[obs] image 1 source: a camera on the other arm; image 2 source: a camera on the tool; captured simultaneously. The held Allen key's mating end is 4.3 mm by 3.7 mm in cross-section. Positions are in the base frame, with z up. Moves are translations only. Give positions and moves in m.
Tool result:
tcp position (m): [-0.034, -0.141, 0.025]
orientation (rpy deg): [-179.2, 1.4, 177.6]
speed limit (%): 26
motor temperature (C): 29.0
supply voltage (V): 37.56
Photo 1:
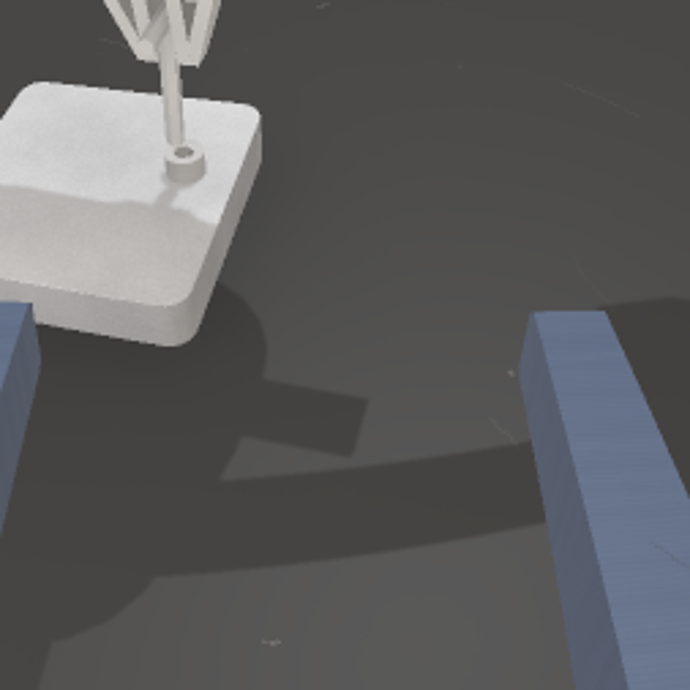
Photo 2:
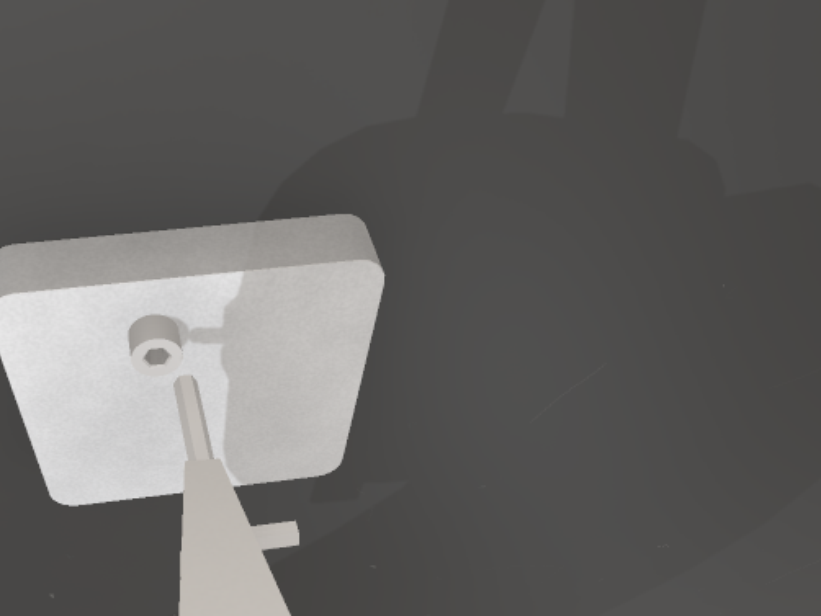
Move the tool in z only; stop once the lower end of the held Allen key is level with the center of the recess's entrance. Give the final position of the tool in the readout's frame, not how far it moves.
[-0.034, -0.141, 0.019]
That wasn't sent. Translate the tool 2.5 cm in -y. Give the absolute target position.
[-0.034, -0.166, 0.025]
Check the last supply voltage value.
37.56 V
